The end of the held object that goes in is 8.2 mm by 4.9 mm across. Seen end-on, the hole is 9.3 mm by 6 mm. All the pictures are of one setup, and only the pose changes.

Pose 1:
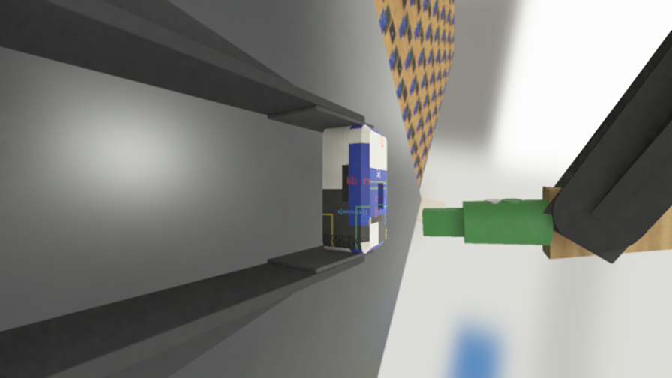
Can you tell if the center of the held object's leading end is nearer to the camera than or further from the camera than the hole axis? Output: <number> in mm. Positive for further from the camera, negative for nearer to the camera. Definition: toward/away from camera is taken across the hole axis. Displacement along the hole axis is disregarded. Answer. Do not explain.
+1.0

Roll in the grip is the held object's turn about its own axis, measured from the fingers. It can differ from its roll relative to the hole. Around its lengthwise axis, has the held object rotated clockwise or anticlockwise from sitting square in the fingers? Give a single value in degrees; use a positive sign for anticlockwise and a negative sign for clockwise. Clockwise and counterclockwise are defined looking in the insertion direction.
+9.2

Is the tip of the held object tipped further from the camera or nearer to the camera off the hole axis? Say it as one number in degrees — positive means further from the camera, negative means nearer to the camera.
-5.2
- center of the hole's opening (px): (380, 196)
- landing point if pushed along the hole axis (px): (381, 220)

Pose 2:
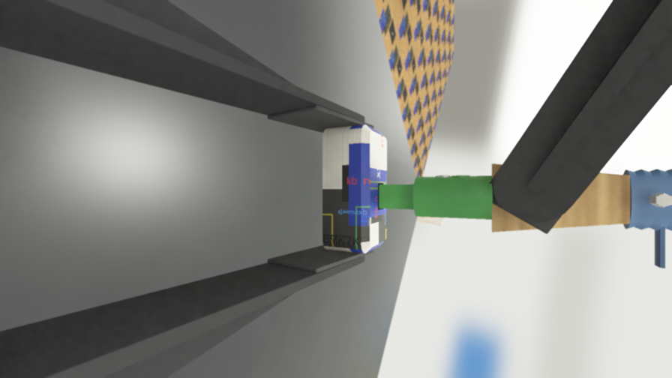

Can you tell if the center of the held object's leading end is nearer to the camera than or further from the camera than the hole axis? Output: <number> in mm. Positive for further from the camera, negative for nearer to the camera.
0.0

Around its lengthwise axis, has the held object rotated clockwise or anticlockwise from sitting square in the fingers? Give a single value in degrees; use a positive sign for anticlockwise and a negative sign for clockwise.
0.0

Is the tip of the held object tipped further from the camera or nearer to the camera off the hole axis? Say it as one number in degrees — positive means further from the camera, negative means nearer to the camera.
0.0
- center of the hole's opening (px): (380, 196)
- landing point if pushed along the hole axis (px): (380, 196)

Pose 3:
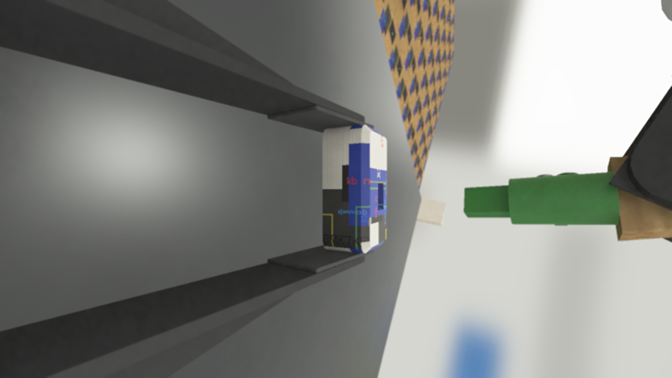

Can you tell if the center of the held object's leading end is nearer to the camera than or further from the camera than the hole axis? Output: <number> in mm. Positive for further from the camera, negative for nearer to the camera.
+1.0

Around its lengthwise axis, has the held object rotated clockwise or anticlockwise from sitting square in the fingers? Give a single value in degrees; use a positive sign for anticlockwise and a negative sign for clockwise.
+0.1

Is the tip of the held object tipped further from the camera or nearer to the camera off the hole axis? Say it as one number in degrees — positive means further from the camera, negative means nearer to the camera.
+9.1
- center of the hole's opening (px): (380, 196)
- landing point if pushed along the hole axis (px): (381, 201)

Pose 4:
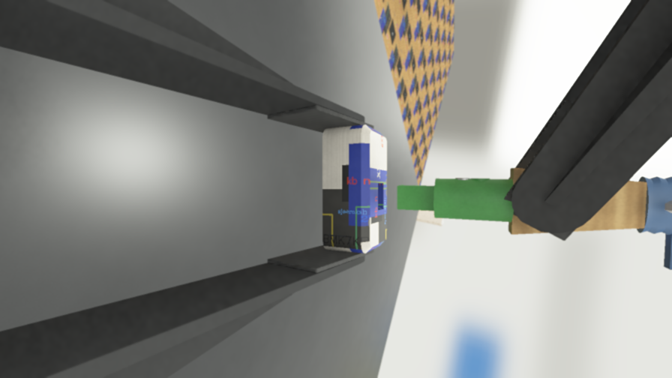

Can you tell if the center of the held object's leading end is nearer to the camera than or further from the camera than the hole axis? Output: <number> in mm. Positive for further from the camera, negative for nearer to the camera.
+2.7

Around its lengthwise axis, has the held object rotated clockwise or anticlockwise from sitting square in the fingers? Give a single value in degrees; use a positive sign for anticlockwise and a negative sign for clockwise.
-15.0

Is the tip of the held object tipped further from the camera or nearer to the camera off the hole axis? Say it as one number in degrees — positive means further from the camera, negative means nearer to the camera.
-3.7
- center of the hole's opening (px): (380, 196)
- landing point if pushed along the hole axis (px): (383, 196)

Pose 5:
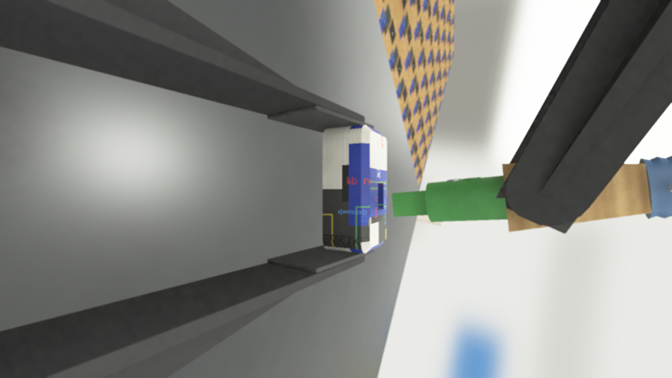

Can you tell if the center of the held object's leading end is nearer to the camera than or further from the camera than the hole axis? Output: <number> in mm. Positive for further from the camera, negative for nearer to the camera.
+3.8

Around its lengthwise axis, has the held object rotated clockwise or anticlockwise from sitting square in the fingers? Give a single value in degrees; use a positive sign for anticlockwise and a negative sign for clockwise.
-14.4

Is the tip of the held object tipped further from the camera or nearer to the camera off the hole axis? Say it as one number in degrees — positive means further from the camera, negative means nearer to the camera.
+3.6
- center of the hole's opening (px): (380, 196)
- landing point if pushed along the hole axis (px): (384, 204)
